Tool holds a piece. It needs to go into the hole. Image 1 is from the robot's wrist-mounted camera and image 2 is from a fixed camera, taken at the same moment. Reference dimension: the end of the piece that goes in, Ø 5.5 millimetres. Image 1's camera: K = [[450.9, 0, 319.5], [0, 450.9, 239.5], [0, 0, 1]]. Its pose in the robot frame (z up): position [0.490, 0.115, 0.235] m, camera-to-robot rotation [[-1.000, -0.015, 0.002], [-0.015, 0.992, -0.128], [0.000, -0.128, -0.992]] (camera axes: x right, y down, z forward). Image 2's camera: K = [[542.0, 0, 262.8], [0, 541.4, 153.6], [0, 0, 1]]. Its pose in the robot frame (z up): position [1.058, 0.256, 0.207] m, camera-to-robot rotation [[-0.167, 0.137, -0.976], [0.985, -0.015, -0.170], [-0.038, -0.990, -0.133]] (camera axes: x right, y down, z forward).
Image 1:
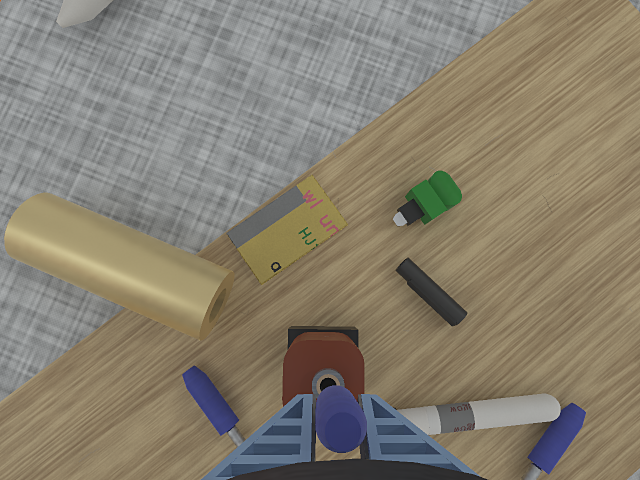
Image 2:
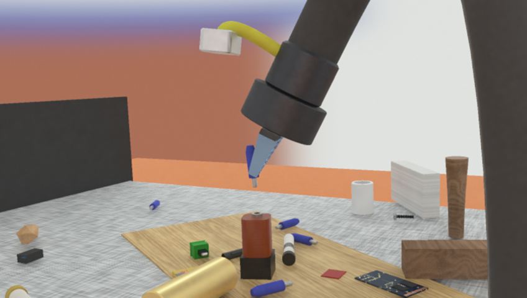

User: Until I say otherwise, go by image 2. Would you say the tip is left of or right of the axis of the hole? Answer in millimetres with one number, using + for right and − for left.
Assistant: -0.7
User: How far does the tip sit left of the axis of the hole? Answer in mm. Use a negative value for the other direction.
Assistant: 0.7
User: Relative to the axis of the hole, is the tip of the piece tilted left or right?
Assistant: Right
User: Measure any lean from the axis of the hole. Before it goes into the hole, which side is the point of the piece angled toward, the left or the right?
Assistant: It's angled toward the right.
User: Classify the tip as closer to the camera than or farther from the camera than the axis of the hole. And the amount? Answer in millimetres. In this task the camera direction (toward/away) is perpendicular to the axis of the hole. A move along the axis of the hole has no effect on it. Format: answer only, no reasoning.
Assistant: 1.5 mm farther
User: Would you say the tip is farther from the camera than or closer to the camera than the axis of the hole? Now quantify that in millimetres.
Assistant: 1.5 mm farther
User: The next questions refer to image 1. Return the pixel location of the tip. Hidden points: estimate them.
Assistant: [334, 401]
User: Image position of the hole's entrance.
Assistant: [328, 386]
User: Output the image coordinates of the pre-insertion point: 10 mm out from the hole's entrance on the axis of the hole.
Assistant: [328, 392]
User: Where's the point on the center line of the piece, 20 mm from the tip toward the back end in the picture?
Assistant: [337, 411]
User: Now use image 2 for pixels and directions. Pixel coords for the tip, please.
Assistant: [255, 187]
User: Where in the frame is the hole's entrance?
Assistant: [257, 213]
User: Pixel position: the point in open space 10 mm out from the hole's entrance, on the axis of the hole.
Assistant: [256, 204]
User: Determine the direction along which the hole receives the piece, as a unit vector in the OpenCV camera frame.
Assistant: [0.04, 0.99, 0.13]
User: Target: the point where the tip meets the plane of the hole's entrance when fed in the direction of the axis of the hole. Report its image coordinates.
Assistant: [256, 212]
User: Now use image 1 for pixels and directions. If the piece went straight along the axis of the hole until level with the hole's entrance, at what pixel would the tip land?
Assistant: [332, 383]
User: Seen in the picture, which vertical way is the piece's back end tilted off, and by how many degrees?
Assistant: Up, 5.2°
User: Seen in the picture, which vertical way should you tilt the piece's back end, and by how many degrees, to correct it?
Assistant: Down, 5.2°
